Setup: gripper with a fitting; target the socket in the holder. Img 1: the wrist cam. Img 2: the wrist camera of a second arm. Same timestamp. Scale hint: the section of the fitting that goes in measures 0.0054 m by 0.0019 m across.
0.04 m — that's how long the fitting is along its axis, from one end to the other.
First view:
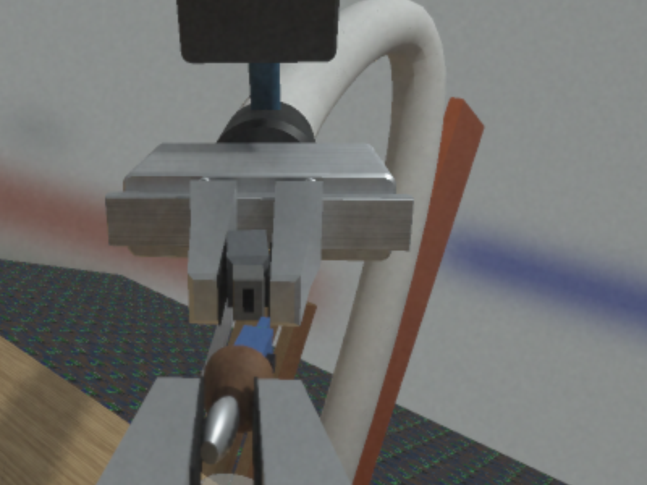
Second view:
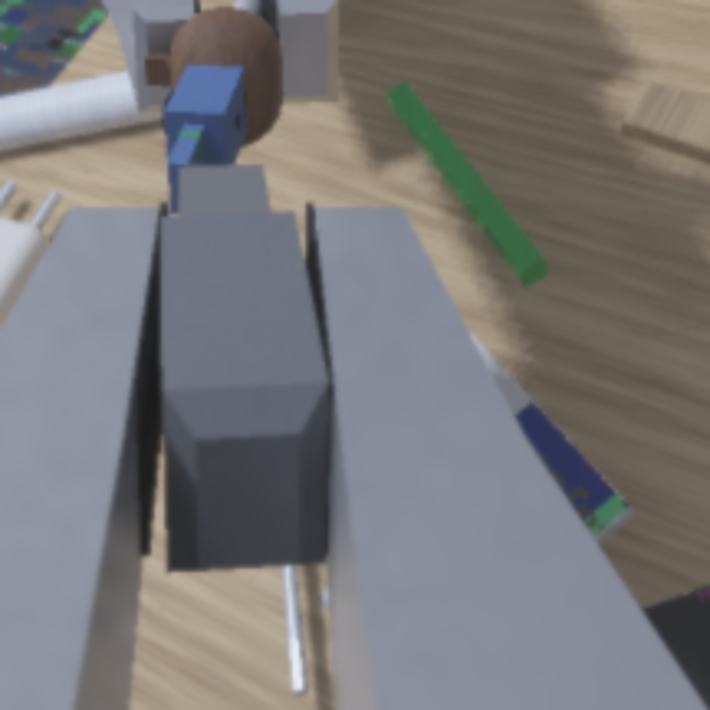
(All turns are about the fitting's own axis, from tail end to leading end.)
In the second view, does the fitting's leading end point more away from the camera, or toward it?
toward
